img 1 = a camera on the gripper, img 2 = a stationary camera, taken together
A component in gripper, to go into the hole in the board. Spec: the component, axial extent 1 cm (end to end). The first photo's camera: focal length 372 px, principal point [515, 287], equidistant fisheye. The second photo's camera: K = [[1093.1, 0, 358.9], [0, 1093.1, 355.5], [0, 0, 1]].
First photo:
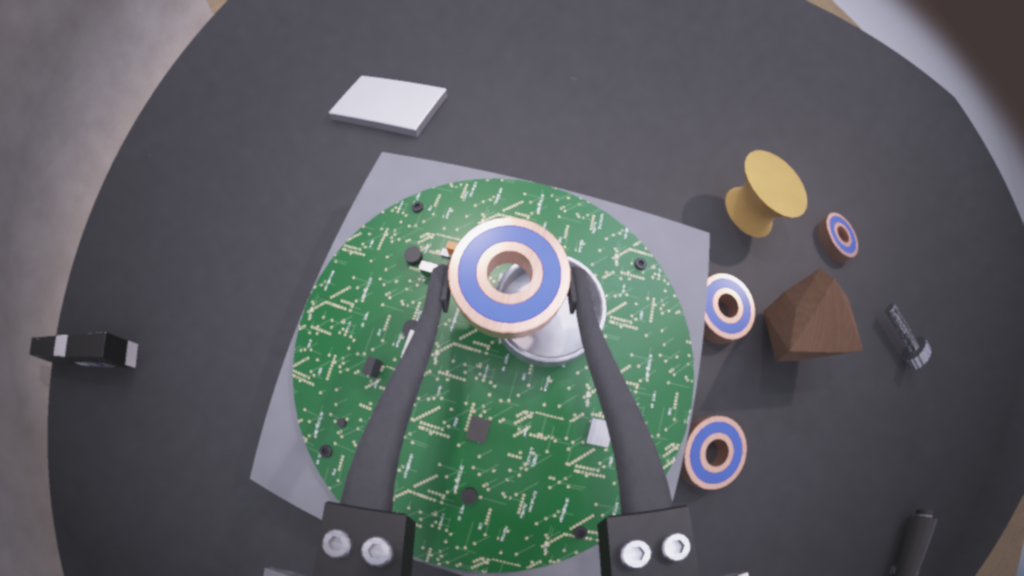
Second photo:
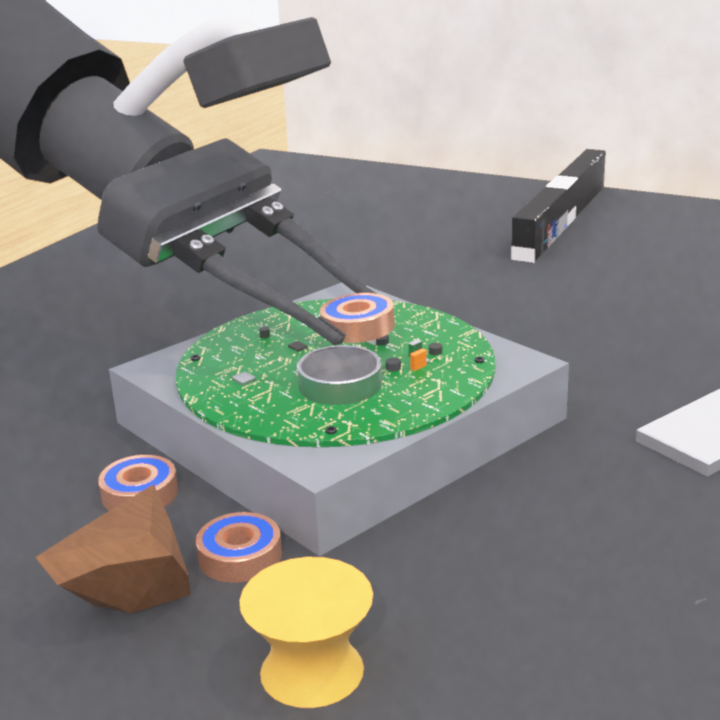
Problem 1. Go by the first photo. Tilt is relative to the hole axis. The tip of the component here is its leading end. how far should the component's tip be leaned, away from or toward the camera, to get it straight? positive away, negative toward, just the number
-3°

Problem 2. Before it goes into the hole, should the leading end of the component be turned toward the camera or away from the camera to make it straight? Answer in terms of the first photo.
toward
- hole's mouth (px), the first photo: [550, 304]
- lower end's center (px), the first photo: [508, 283]
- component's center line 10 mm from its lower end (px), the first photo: [509, 272]
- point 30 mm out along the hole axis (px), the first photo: [563, 268]
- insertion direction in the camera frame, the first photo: [-0.02, 0.36, 0.93]
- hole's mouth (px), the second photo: [339, 363]
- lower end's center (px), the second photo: [358, 327]
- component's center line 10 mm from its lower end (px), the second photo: [356, 307]
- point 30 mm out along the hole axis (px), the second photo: [335, 303]
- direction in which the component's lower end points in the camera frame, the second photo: [0.10, 0.90, 0.42]
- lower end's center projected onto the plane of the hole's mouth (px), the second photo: [359, 352]
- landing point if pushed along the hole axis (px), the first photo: [508, 297]

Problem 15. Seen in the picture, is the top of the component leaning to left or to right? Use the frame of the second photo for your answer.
left

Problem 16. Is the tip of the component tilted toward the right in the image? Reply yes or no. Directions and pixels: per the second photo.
yes
